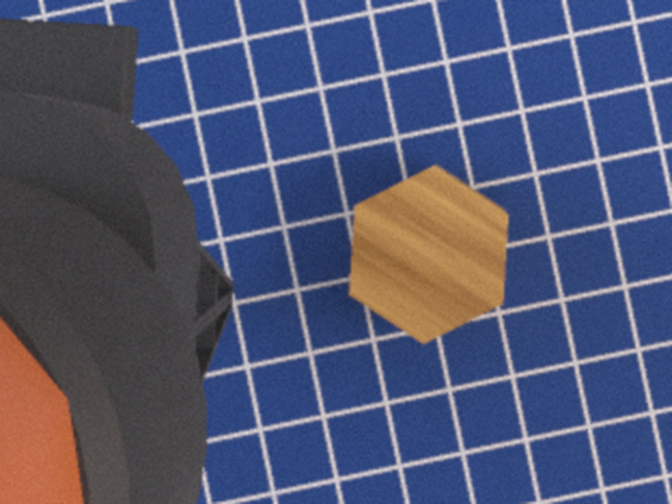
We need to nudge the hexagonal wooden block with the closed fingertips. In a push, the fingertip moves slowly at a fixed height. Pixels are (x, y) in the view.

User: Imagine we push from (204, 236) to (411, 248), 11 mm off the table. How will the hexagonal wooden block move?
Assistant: It slides along with almost no turn.
